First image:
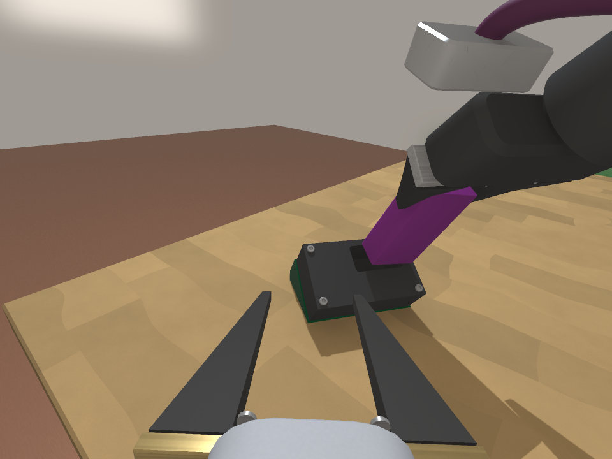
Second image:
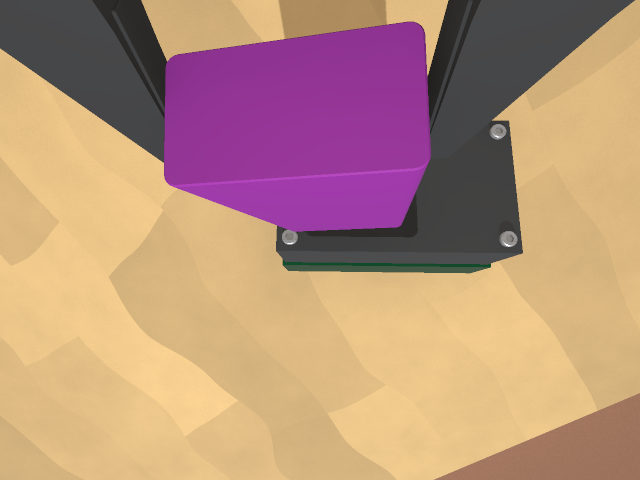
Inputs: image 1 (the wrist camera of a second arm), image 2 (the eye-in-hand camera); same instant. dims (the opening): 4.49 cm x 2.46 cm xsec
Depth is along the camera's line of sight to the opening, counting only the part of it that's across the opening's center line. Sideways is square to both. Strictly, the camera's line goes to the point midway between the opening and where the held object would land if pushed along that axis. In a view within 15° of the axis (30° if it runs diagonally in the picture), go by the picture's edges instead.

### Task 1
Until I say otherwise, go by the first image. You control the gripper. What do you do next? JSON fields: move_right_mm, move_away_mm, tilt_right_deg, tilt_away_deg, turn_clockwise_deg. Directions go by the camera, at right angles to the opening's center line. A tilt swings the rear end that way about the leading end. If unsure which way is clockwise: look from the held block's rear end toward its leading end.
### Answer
{"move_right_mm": -5.0, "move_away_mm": -5.4, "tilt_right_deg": 1, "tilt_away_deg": -12, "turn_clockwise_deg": 1}
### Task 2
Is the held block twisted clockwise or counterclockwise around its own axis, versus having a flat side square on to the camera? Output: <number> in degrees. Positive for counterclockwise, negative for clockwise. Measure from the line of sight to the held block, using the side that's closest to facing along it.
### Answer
-35
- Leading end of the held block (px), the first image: (387, 252)
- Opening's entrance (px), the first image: (376, 256)
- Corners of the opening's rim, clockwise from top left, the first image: (348, 246), (394, 242), (403, 266), (356, 272)
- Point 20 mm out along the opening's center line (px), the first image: (385, 245)
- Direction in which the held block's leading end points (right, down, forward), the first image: [-0.32, 0.64, 0.70]
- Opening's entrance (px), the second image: (360, 207)
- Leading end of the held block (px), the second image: (343, 199)
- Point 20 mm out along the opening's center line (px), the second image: (365, 190)
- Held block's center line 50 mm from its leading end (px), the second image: (320, 161)
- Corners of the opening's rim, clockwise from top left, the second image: (306, 178), (415, 178), (418, 237), (304, 236)
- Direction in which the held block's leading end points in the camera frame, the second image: [0.18, 0.07, 0.98]
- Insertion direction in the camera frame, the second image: [0.03, 0.21, 0.98]
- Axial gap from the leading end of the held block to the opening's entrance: 7.2 mm
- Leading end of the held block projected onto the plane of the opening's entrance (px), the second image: (342, 205)
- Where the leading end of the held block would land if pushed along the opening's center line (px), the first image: (384, 256)
